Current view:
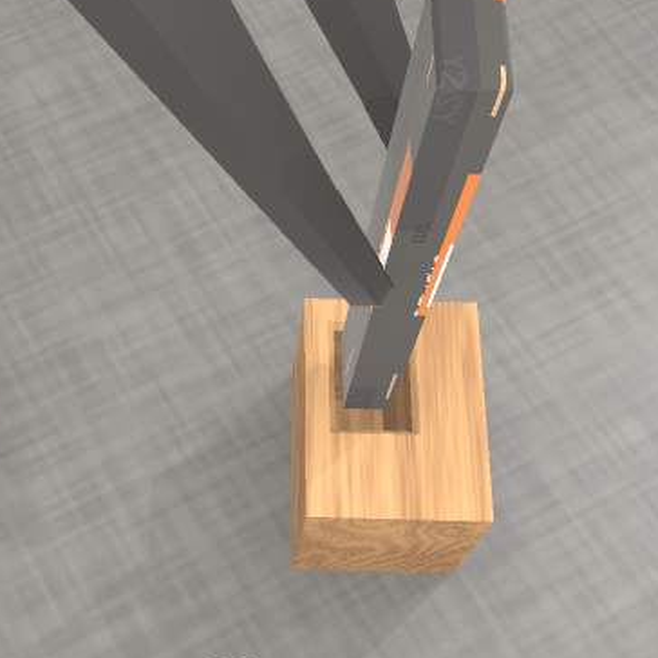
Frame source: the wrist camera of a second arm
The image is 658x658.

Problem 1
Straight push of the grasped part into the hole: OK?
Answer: Yes. It's lined up and straight, so guide it straight in.
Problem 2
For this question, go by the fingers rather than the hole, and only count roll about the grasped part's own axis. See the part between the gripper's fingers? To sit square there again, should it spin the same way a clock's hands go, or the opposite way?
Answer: It should spin the same way as a clock's hands, by 26.2°.
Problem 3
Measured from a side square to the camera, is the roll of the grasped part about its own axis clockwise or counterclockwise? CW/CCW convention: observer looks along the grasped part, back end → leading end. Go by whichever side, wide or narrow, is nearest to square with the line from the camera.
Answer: Counterclockwise
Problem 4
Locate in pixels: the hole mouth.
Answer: (373, 376)
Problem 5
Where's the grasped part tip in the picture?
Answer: (364, 373)
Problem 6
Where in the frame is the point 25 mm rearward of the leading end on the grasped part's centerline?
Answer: (385, 307)
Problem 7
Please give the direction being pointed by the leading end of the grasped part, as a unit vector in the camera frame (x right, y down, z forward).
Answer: [-0.01, 0.33, 0.94]
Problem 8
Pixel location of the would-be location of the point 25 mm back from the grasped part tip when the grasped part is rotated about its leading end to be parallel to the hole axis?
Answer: (385, 306)
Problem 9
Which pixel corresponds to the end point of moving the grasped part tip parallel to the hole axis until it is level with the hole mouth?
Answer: (361, 383)
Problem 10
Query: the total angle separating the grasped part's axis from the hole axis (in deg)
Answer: 0.3°
